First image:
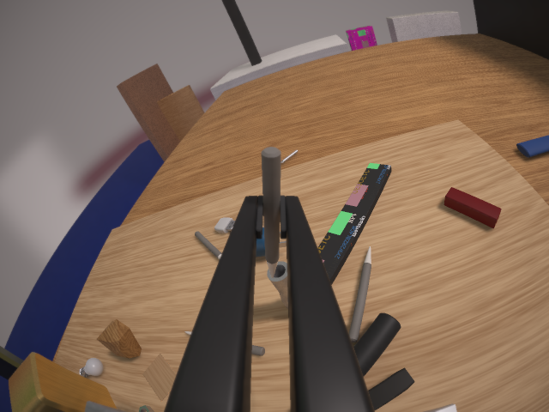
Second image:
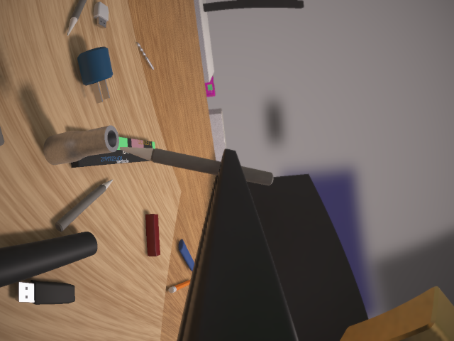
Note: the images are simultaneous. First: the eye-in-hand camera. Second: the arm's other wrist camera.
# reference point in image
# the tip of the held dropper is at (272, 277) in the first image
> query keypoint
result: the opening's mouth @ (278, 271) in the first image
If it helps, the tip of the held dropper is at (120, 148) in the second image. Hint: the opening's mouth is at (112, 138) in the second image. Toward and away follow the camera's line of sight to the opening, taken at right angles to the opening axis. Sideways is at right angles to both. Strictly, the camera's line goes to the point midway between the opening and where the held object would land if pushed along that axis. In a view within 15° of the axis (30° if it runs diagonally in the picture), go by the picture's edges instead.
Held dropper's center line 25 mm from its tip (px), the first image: (272, 250)
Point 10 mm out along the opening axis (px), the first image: (272, 262)
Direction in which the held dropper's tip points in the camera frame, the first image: [0.00, 0.75, 0.66]
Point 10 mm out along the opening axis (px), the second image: (126, 136)
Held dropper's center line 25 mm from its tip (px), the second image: (165, 157)
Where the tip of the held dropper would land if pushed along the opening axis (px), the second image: (104, 150)
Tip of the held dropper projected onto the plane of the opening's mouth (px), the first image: (278, 285)
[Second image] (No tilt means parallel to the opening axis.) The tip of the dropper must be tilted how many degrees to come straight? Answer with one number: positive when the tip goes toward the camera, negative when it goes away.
-10°
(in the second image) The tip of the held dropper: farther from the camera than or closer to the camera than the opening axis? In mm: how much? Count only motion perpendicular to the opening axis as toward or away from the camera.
9.6 mm closer
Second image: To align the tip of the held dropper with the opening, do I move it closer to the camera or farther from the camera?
Farther
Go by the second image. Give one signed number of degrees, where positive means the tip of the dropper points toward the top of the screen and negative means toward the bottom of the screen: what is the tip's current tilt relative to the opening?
18
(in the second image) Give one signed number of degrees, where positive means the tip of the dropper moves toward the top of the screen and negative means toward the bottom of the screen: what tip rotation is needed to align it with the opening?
-18
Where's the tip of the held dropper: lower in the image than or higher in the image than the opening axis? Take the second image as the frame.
Lower
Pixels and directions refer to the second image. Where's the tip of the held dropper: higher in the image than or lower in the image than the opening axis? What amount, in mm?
5.9 mm lower
